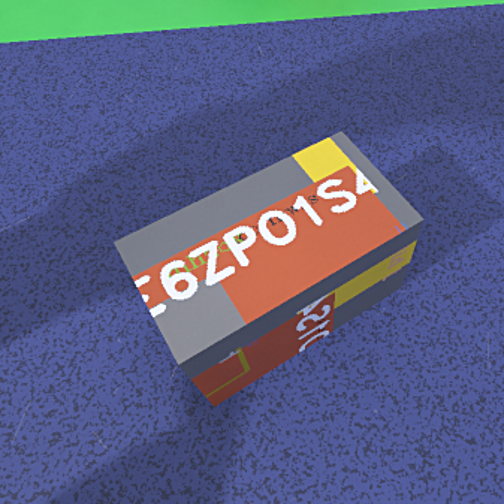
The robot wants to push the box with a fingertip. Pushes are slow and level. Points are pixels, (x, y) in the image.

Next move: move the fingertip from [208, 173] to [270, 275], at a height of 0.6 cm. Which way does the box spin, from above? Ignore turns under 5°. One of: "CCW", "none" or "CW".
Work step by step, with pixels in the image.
In the image, it goes mostly down.
The center of mass is at [278, 268]. Projected to the push's height, it's at [281, 291].
The push's line passes through the center of mass.
Pushing down, through the center of mass, slides it with almost no turn.
Answer: none
